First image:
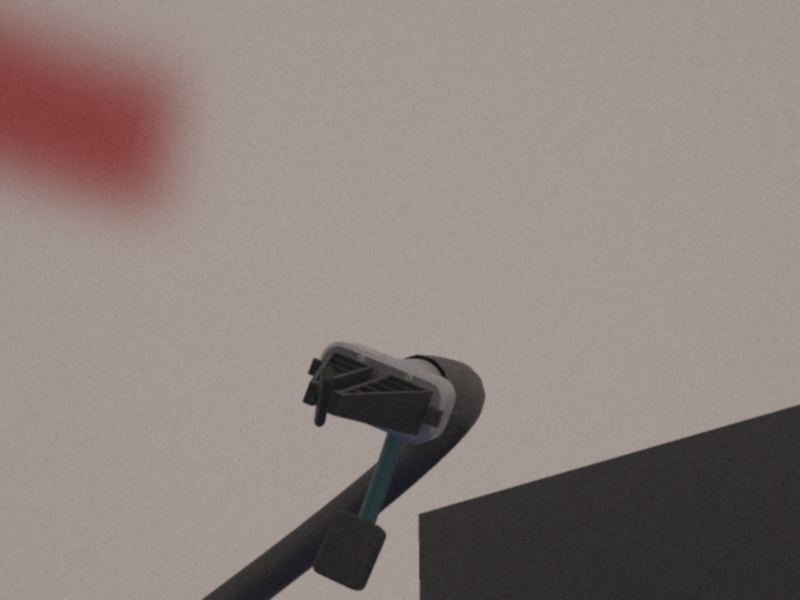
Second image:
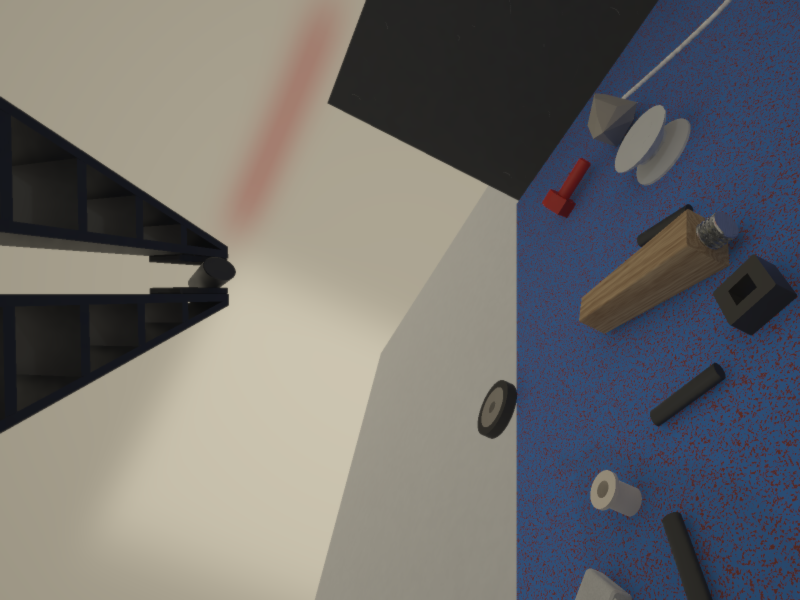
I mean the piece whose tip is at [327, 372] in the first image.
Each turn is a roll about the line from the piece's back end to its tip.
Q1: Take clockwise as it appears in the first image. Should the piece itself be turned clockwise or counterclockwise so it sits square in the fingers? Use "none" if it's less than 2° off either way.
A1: Clockwise
